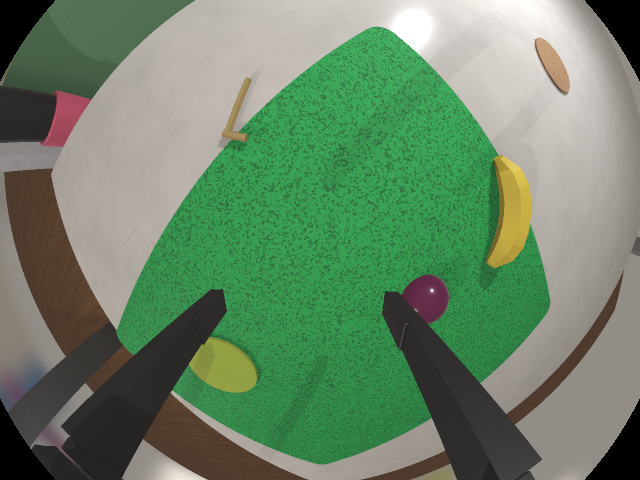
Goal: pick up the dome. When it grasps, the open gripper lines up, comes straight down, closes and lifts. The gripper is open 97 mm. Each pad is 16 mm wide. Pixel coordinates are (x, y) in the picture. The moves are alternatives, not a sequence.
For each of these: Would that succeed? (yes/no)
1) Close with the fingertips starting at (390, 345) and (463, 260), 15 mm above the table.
no
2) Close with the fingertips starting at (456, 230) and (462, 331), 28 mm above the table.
no
